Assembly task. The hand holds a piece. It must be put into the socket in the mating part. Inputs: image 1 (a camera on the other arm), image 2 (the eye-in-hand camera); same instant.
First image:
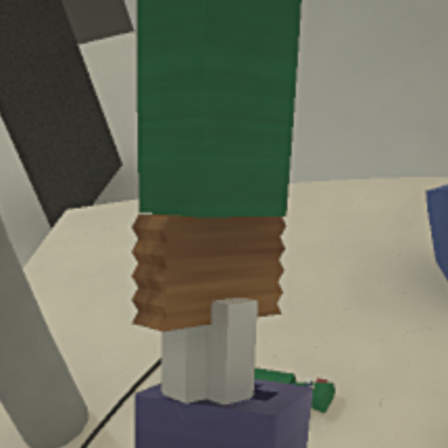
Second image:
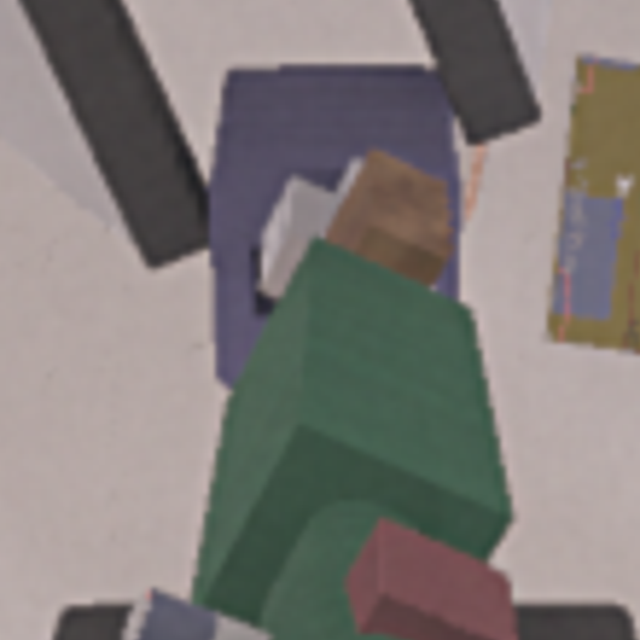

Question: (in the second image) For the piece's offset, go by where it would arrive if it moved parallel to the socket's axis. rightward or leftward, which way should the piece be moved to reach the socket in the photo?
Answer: leftward
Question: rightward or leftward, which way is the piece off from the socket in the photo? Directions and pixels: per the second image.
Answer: rightward
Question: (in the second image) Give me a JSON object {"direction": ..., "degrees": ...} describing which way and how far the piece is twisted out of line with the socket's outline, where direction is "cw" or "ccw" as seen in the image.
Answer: {"direction": "cw", "degrees": 26}
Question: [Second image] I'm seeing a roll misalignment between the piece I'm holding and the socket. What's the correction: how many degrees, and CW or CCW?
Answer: 26° CCW
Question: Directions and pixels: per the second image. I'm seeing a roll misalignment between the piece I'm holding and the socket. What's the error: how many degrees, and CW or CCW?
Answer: 26° CW
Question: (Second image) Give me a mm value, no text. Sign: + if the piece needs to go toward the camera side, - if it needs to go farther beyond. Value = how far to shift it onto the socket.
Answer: -5
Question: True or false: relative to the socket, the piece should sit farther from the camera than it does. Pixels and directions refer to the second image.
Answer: True
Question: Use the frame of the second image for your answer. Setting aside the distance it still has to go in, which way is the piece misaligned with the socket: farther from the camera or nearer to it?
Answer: Nearer
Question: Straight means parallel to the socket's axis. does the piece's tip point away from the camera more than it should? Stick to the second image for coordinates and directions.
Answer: yes
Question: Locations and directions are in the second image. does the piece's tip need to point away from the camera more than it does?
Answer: no
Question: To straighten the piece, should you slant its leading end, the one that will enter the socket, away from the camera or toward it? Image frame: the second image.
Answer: toward
